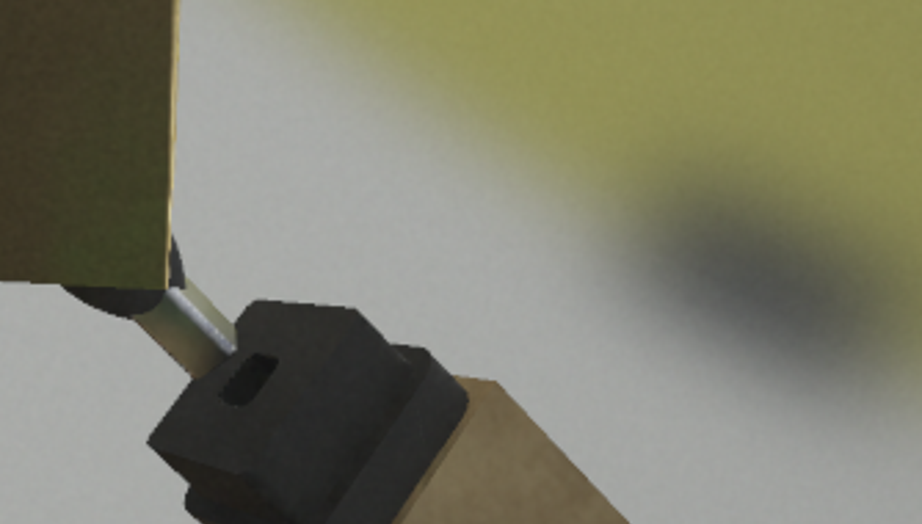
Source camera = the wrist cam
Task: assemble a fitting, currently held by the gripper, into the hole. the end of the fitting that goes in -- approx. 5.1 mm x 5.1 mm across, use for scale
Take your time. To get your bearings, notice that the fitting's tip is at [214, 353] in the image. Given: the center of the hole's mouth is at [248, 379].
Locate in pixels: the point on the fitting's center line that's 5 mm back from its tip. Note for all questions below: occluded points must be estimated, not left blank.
[178, 317]
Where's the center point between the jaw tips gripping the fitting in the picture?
[78, 217]
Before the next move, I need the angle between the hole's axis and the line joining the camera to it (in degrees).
63
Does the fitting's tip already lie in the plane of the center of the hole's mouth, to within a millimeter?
No
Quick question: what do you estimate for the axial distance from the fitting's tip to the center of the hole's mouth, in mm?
4.7
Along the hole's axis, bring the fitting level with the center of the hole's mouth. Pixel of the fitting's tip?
[248, 386]
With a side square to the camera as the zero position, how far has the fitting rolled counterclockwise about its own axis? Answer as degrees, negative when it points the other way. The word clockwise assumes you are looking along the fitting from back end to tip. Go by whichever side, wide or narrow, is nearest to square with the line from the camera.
-23
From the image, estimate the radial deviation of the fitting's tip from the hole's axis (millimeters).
1.1
